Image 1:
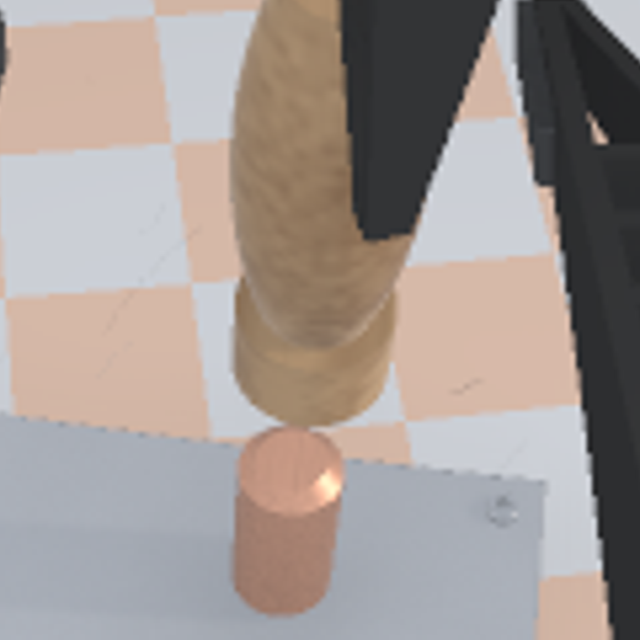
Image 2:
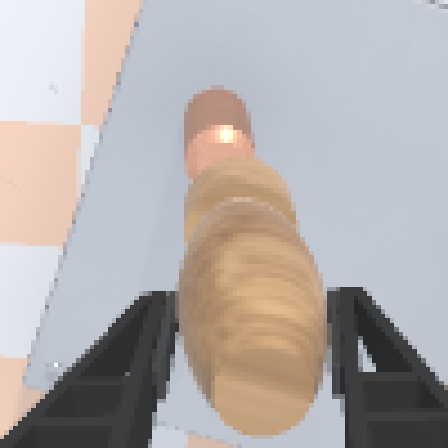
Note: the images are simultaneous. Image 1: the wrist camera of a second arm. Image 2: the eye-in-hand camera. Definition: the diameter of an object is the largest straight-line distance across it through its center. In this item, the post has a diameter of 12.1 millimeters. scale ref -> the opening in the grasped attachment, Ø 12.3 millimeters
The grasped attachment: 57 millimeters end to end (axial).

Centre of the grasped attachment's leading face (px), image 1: (310, 362)
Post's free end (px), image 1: (292, 459)
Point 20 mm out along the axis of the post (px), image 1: (301, 357)
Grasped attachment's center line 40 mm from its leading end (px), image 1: (335, 106)
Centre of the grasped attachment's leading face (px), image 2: (237, 208)
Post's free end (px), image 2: (221, 165)
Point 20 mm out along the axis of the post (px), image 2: (225, 208)
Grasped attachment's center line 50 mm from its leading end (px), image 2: (259, 363)
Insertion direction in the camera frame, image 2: [0.00, -0.43, 0.90]
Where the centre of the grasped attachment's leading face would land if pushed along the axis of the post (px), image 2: (232, 162)
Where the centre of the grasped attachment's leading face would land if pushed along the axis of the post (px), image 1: (299, 472)

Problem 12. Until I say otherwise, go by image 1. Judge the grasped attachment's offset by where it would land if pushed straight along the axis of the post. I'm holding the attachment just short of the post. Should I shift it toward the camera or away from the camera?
I should shift it away from the camera.

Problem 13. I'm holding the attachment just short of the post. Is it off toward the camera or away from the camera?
It's off toward the camera.

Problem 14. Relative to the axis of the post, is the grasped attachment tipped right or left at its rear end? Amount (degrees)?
0 degrees
